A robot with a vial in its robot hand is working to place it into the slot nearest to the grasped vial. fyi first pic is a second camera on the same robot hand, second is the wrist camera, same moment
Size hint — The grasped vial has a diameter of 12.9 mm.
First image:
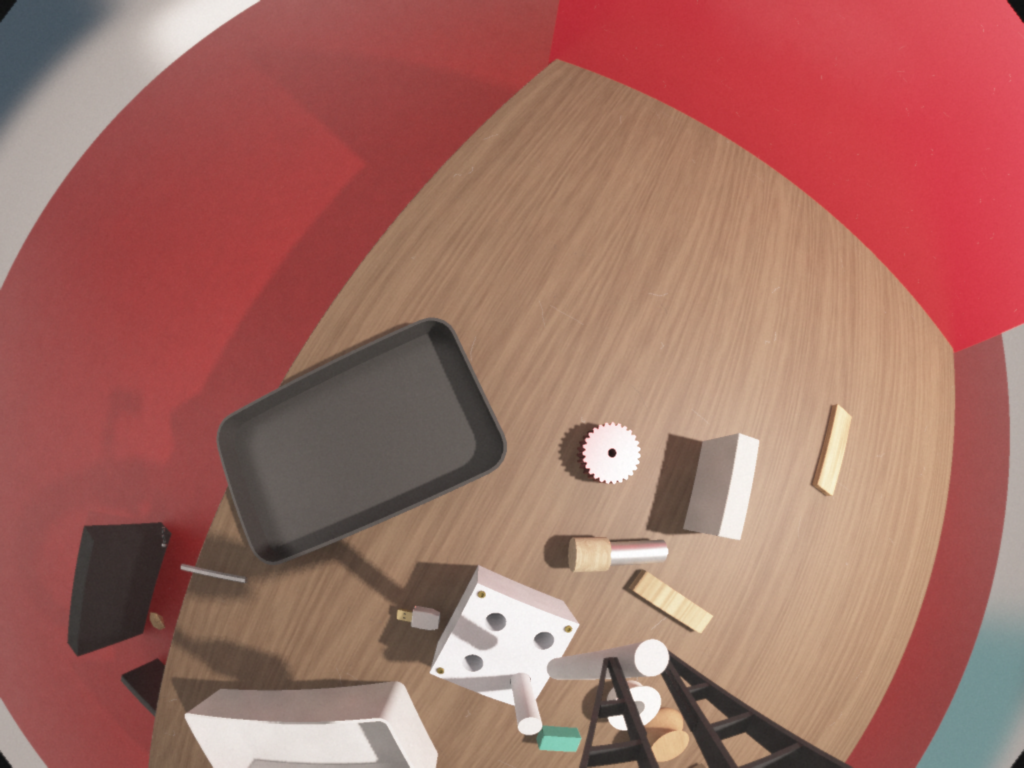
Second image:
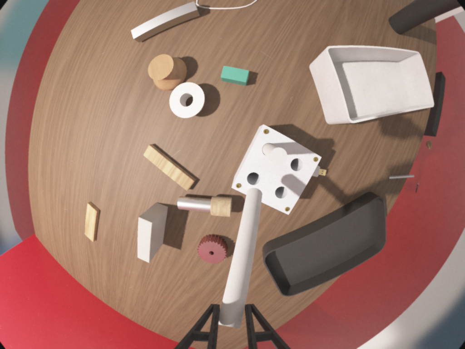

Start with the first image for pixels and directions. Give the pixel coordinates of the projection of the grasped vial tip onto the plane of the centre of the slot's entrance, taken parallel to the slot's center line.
(545, 639)
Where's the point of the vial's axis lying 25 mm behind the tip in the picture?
(572, 667)
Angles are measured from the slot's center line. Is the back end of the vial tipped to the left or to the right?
right
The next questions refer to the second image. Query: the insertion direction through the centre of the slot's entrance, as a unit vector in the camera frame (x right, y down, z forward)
[0.07, -0.23, 0.97]
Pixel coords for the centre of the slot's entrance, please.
(253, 178)
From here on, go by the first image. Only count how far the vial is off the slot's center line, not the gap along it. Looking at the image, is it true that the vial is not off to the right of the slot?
No
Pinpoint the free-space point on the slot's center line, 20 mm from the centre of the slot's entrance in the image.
(548, 653)
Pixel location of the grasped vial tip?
(557, 668)
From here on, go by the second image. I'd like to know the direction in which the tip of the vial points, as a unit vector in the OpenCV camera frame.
[0.20, -0.65, 0.73]
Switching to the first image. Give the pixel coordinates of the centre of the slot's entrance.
(543, 640)
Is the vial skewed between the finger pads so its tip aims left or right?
left
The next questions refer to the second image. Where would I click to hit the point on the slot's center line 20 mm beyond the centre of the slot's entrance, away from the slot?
(254, 183)
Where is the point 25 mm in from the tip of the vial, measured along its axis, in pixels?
(250, 217)
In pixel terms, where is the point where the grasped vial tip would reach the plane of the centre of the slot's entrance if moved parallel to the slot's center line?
(252, 179)
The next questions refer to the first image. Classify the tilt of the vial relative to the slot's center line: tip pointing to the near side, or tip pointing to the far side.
far side
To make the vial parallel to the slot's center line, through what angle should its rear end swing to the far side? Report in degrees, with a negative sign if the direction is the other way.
24
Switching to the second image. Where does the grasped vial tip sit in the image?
(254, 192)
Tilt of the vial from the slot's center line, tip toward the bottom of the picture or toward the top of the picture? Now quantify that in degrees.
up, 28°
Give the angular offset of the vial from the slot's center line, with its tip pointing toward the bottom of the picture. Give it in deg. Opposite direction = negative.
-28
